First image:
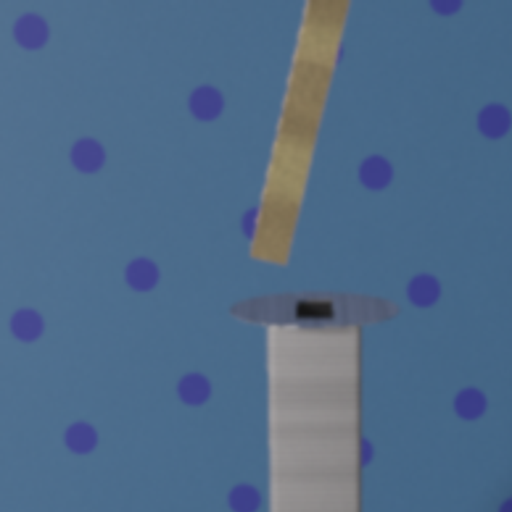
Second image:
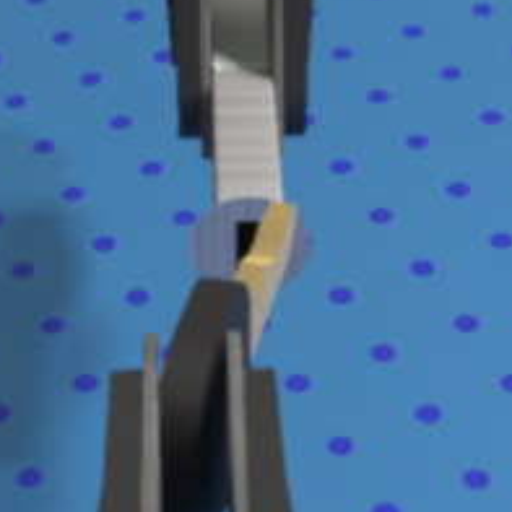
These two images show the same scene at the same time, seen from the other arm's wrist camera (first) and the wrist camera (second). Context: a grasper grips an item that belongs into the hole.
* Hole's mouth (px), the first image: (314,309)
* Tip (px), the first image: (268,257)
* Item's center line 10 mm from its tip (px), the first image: (303,108)
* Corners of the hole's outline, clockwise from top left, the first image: (296,300), (332,300), (333,319), (295,319)
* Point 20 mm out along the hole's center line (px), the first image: (312,14)
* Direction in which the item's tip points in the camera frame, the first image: [-0.23, 0.86, 0.46]
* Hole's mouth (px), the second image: (249,246)
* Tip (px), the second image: (283,211)
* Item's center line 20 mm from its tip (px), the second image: (237,328)
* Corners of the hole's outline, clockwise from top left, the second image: (235,221), (262,220), (262,271), (235,272)
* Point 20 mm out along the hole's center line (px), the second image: (256,383)
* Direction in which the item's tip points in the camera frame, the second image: [0.24, -0.55, 0.80]
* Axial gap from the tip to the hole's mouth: 5.3 mm
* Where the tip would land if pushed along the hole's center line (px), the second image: (280,178)
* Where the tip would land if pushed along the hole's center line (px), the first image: (269,335)

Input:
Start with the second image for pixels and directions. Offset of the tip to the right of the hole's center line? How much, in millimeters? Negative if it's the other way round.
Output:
3.5

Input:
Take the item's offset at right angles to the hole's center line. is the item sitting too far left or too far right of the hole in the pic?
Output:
too far right

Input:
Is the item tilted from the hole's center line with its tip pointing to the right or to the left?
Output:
Right

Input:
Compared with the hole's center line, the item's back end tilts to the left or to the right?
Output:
Left

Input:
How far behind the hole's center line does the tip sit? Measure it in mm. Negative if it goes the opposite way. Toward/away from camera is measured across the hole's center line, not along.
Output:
-7.9

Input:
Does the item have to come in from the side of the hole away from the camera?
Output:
No

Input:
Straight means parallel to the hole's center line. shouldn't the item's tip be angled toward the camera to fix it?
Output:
yes

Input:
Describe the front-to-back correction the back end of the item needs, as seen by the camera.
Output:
Leaning away from the camera

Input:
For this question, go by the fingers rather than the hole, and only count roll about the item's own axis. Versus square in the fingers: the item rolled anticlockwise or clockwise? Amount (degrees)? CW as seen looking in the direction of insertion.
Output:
0.8° clockwise
